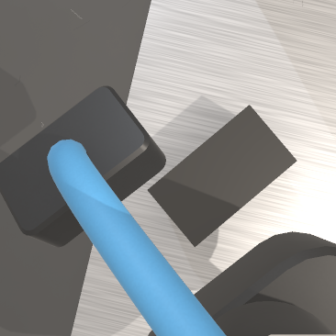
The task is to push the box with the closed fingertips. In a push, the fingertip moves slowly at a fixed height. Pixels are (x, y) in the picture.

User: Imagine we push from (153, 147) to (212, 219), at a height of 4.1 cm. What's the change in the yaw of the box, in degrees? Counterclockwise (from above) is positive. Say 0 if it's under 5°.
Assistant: 44
